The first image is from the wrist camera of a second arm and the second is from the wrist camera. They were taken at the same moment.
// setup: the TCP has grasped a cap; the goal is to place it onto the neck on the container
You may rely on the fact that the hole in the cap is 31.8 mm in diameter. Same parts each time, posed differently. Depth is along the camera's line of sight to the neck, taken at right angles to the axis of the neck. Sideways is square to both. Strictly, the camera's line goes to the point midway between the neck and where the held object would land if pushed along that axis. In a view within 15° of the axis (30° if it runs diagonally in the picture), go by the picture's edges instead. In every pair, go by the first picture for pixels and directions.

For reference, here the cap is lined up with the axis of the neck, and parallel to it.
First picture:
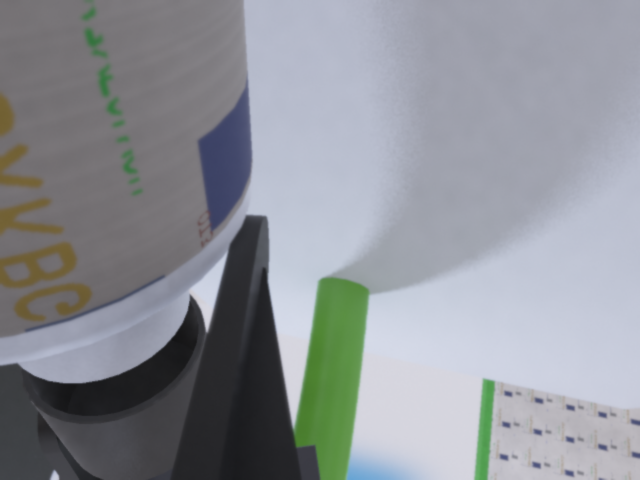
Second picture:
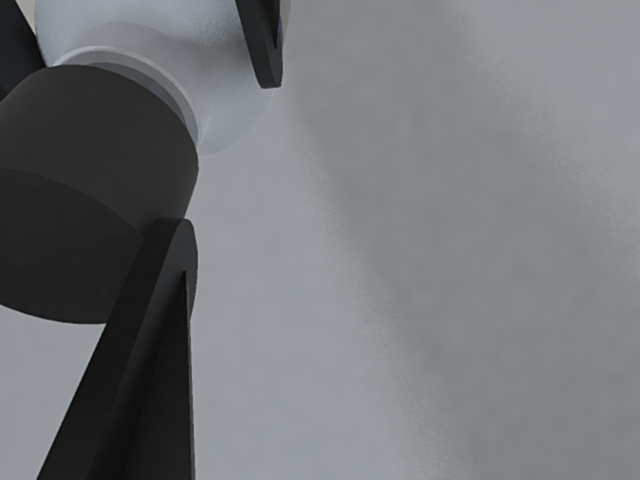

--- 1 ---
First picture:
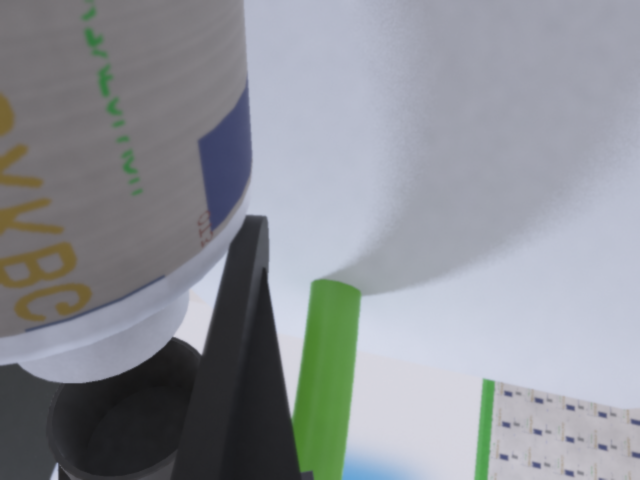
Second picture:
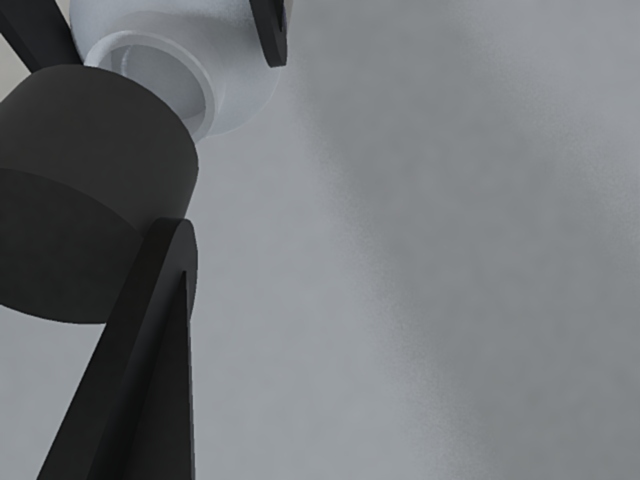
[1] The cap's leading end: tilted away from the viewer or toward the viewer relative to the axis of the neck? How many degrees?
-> 0°
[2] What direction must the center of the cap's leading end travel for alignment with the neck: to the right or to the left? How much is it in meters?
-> Right, 0.002 m
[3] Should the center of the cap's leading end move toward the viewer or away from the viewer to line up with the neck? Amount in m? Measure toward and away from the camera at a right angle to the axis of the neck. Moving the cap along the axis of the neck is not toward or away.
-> Away, 0.003 m
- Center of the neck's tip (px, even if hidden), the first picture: (103, 307)

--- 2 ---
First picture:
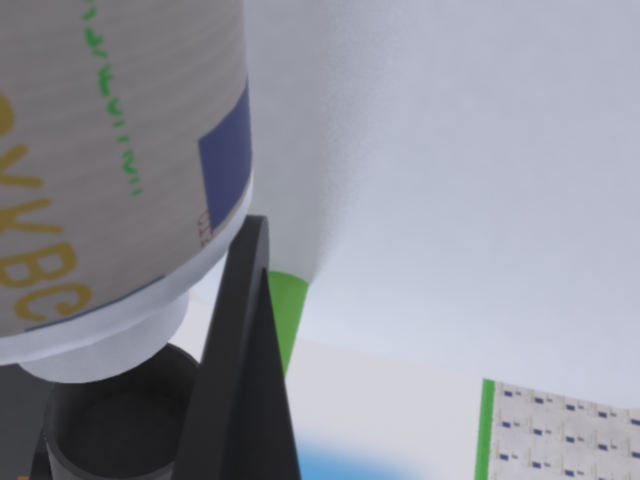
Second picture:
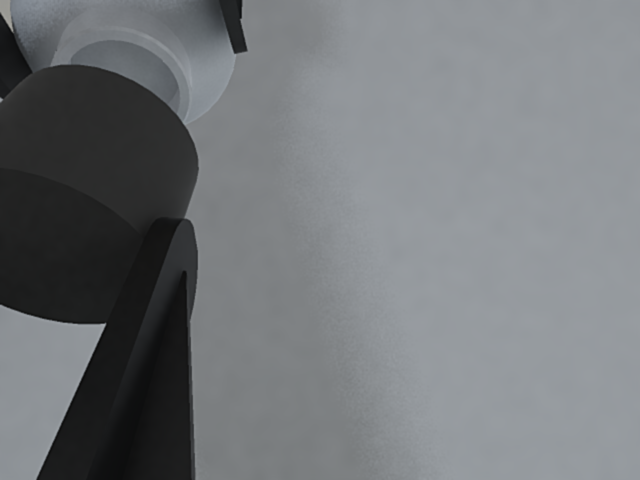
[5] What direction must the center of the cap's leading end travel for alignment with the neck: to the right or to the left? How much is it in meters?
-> Right, 0.002 m
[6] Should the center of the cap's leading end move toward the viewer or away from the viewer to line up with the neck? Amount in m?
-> Away, 0.003 m
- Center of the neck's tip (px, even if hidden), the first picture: (103, 307)

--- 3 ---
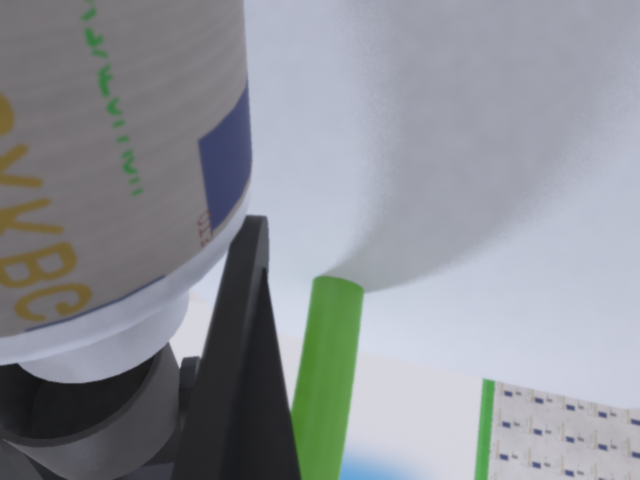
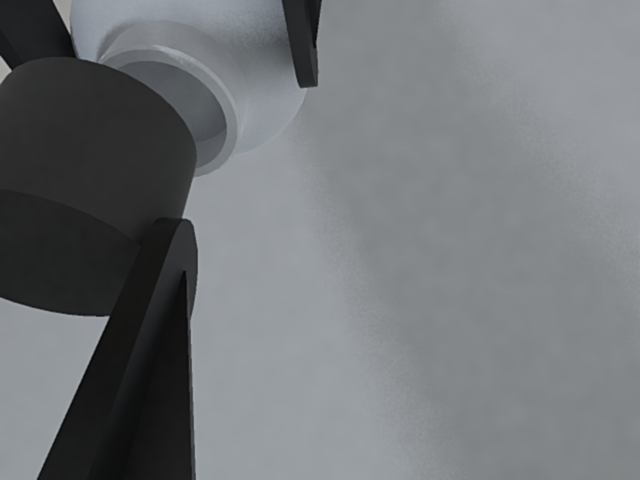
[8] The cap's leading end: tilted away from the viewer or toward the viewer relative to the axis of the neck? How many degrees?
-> Toward, 7°
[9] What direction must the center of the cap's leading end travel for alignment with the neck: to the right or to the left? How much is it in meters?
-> Right, 0.008 m
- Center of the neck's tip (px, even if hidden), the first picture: (103, 307)

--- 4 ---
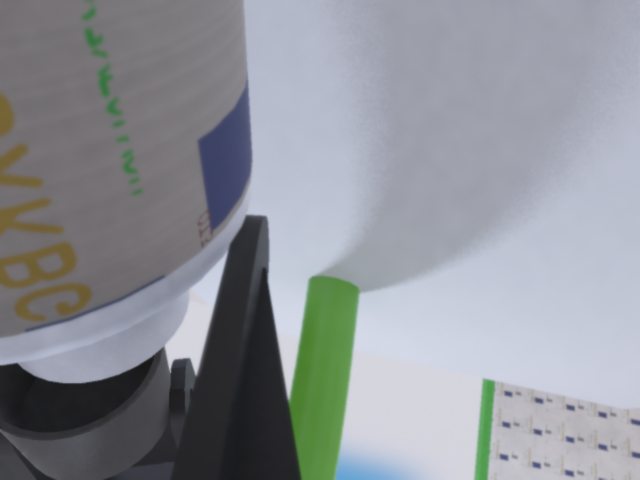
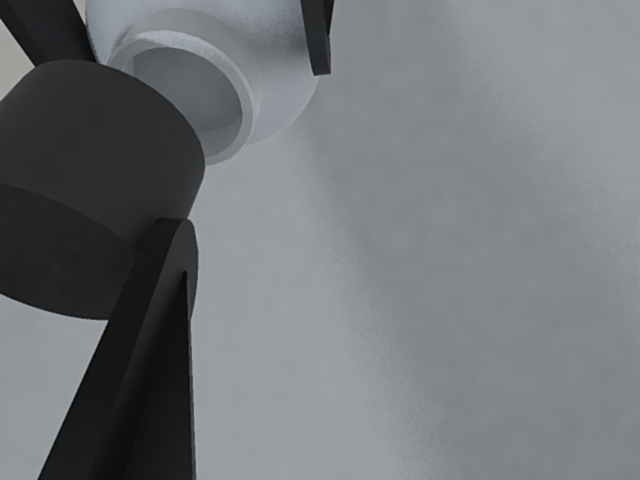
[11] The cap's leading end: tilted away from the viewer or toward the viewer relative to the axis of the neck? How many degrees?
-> Toward, 7°
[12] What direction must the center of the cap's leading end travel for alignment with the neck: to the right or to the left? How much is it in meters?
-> Right, 0.008 m
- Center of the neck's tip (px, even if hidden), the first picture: (103, 307)
